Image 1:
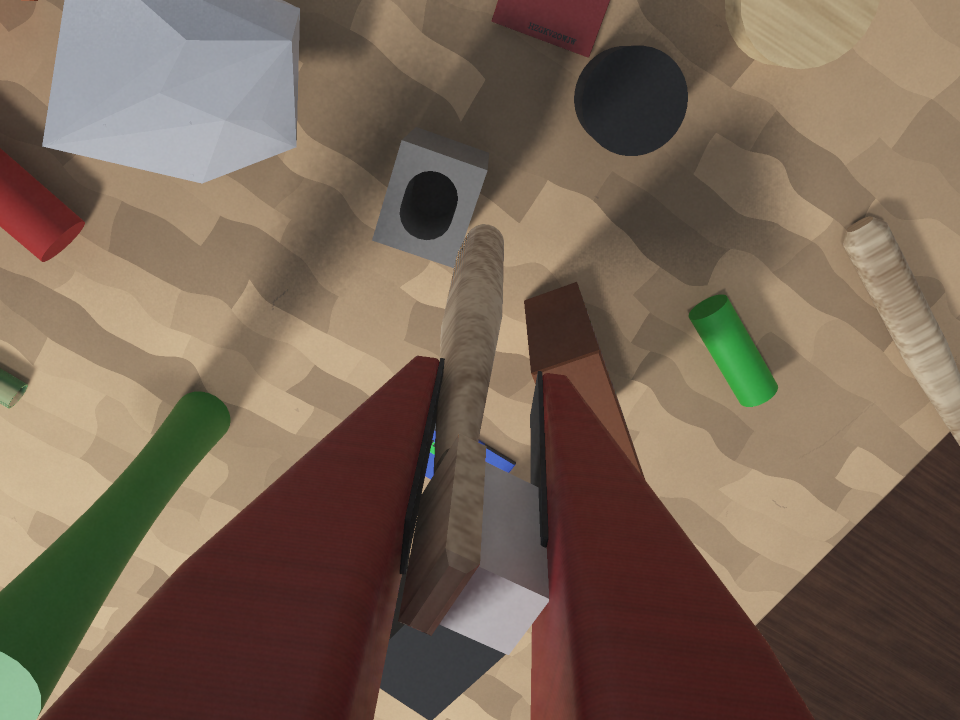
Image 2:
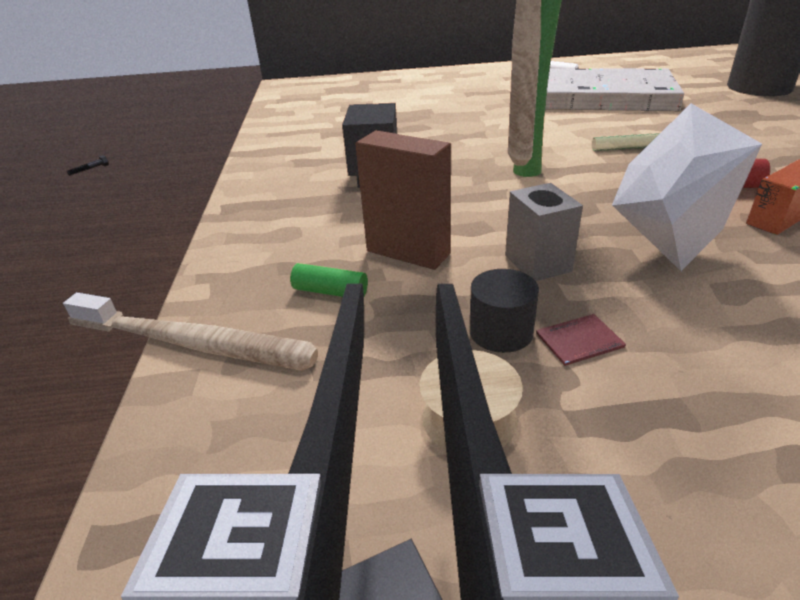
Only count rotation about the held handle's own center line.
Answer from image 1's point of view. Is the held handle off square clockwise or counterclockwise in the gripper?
clockwise
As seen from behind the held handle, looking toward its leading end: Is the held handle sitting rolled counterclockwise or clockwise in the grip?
clockwise
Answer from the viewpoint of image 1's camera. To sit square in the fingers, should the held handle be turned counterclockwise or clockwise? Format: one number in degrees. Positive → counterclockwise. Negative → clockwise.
21
